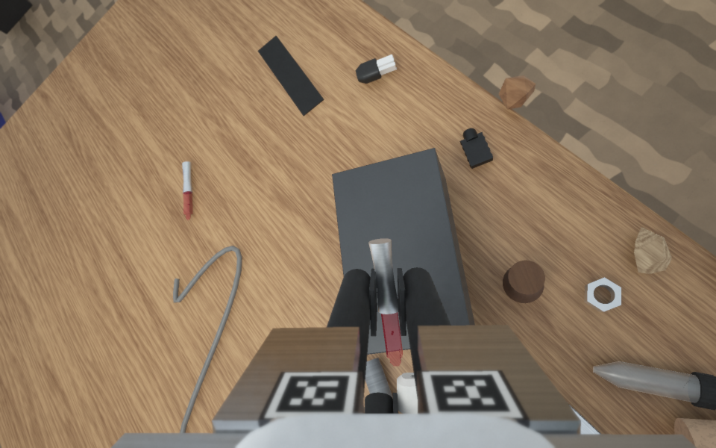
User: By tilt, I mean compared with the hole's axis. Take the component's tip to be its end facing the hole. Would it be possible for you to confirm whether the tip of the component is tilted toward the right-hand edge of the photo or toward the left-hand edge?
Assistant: It is tilted toward the right-hand edge.

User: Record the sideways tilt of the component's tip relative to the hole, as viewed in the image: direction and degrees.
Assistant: Right, 5°

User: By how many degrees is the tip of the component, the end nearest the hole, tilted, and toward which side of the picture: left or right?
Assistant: 5° to the right

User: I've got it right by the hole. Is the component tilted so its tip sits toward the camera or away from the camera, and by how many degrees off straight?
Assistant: Tip away from the camera, 7°

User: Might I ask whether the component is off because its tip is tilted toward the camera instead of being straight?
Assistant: No

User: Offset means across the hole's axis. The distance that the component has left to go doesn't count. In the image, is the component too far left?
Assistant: Yes
